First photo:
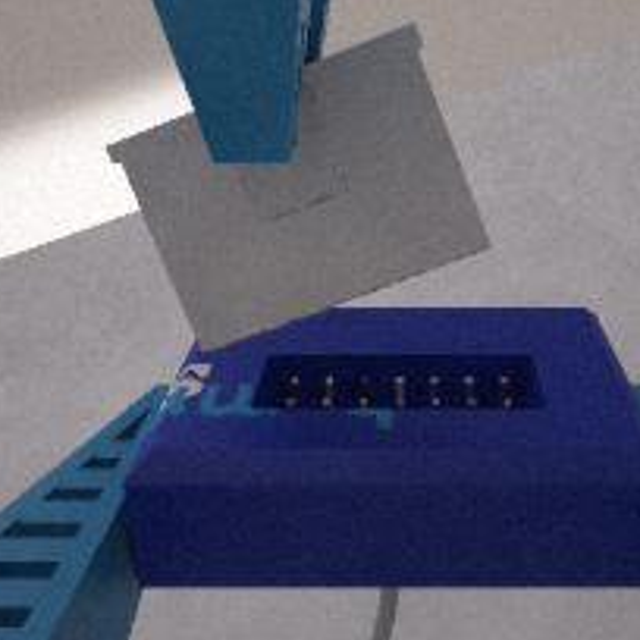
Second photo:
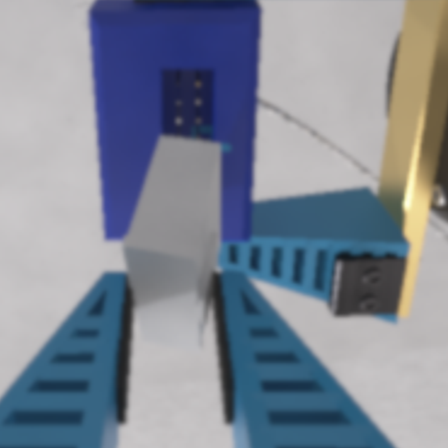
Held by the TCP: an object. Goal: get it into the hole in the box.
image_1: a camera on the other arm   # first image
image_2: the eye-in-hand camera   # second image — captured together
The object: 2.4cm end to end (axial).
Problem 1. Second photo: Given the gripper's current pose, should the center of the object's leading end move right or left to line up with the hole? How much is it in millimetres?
Left, 0.7 mm

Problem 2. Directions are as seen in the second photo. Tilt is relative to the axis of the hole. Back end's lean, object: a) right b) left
b

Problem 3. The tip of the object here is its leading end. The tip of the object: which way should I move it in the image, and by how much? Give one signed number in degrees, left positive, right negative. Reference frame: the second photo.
13°

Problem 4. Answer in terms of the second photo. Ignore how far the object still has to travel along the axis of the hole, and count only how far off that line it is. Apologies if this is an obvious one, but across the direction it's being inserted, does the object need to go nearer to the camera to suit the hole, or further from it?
nearer

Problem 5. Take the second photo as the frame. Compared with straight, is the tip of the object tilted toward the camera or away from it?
The tip is tilted 22° toward the camera.

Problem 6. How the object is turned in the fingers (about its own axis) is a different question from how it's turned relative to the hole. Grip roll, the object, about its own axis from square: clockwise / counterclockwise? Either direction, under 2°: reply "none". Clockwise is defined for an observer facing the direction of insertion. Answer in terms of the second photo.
Counterclockwise
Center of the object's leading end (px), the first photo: (351, 289)
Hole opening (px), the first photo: (399, 379)
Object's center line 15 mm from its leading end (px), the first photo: (300, 163)
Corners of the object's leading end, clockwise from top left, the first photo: (231, 324), (485, 229), (492, 248), (203, 355)
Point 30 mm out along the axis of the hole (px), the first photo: (399, 132)
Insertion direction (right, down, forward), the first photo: [0.00, 0.94, 0.34]
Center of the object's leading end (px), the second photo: (193, 193)
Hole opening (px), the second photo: (188, 141)
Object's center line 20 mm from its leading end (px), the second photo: (170, 284)
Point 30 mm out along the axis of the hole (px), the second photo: (190, 222)
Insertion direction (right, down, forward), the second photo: [0.05, -0.39, 0.92]
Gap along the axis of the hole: 12.2 mm
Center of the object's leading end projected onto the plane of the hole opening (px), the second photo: (192, 163)
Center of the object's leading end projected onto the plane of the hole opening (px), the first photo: (353, 383)

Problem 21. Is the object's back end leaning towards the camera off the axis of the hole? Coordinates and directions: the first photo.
No

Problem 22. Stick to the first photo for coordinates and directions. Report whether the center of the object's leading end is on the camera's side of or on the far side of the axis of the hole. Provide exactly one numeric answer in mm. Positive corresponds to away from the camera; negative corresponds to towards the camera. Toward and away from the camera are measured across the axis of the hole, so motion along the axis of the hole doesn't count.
-0.6
